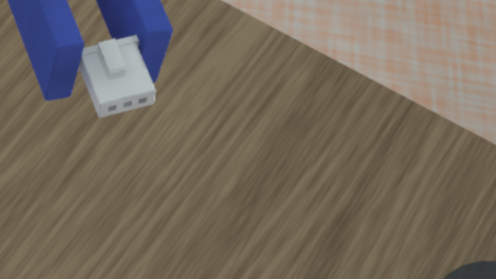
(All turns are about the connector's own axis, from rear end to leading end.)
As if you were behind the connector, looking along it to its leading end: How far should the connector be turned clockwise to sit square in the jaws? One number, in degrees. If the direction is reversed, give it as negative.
-8

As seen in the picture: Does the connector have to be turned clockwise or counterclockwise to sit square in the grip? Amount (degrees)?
clockwise, 8 degrees
